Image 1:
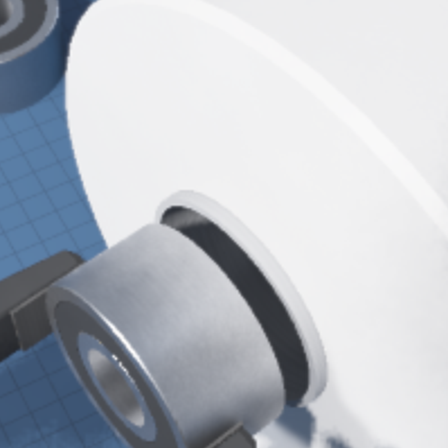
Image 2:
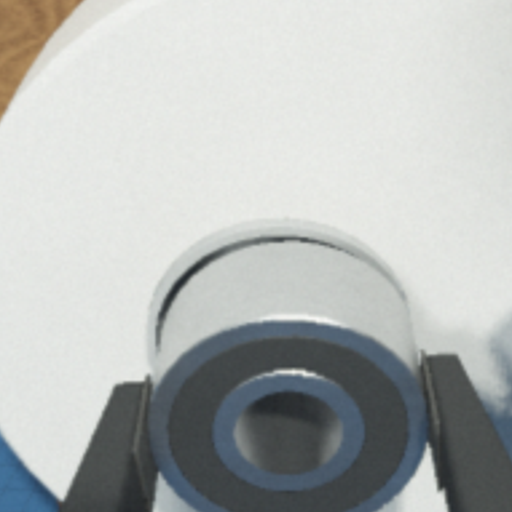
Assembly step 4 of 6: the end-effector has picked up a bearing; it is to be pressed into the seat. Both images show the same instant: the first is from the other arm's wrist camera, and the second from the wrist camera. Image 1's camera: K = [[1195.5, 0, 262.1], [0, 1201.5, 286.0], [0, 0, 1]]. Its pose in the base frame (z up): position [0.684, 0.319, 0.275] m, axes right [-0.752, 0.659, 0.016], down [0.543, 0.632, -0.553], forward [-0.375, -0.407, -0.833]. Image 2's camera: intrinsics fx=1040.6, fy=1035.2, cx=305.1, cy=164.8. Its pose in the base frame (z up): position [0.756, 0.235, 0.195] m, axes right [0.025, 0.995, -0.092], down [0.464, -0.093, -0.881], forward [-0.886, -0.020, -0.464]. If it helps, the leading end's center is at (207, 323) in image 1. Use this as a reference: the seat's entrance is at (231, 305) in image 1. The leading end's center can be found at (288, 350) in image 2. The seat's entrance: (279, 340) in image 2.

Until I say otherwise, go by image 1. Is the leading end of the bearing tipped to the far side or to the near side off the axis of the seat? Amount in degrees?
1° to the far side
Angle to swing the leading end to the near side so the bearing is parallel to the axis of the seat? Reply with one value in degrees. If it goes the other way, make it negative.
1
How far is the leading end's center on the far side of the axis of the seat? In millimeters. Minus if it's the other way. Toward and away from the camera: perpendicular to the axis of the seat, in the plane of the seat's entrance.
-3.8
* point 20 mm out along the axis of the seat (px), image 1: (150, 364)
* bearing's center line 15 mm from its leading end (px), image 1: (144, 368)
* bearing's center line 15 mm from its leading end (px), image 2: (288, 407)
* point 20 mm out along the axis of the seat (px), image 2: (279, 415)
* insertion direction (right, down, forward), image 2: [-0.03, -0.46, 0.89]
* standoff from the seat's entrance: 7.5 mm
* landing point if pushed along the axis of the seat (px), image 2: (287, 324)
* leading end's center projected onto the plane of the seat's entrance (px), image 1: (238, 301)
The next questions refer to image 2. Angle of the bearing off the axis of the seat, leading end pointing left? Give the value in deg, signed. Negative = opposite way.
0
